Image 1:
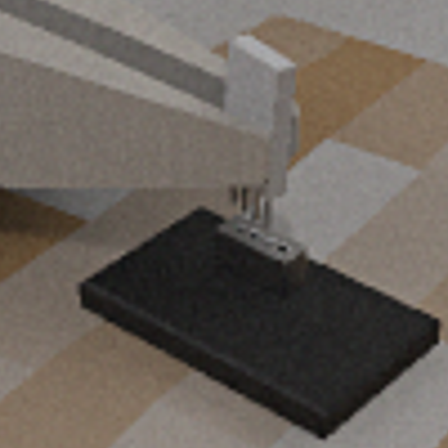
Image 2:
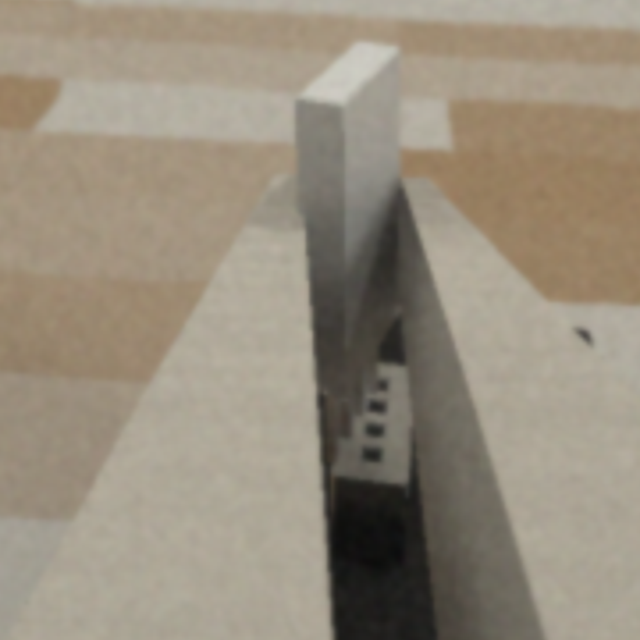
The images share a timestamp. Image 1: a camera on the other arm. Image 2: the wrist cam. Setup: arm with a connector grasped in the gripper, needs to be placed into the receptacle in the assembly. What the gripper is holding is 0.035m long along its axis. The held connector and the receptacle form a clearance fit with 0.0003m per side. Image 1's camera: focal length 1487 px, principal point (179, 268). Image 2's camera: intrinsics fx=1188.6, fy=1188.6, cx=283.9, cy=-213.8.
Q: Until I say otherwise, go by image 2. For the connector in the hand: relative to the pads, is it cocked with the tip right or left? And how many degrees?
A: right, 2.2 degrees

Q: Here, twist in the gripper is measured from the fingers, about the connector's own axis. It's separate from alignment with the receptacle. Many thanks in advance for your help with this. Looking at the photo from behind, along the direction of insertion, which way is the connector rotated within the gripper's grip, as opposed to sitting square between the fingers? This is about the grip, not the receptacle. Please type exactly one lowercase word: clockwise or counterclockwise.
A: clockwise

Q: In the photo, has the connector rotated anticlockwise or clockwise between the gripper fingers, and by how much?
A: It has rotated 24.6° clockwise between the fingers.

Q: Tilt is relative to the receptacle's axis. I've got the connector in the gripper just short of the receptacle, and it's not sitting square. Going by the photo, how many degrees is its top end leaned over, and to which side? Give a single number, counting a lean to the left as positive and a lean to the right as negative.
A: 2.7°

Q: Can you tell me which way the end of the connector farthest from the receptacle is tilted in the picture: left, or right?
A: Left

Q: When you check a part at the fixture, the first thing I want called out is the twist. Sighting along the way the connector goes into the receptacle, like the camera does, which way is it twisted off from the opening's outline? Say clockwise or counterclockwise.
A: clockwise

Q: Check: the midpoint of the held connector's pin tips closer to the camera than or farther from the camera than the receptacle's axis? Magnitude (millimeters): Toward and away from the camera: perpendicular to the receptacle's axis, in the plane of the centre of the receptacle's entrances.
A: closer, 4.3 mm

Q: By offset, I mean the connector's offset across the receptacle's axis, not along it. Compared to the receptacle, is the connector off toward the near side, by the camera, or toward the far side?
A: Toward the near side, 4.3 mm.

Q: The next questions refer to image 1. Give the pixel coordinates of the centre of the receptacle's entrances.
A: (261, 237)

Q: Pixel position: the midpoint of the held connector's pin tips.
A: (249, 215)

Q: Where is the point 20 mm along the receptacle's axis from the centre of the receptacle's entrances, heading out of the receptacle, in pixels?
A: (265, 149)

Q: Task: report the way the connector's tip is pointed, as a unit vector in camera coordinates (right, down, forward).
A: [-0.04, 0.83, 0.55]

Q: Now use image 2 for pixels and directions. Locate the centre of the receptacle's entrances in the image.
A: (375, 417)

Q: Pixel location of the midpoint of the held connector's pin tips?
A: (353, 423)

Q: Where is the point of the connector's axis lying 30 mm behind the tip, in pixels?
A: (351, 123)

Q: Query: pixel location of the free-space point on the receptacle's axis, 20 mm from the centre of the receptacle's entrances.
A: (384, 228)

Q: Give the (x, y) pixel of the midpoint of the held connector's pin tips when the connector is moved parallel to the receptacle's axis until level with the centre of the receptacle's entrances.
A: (352, 445)

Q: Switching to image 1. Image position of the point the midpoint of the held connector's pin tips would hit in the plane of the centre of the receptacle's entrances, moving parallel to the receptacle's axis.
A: (249, 225)
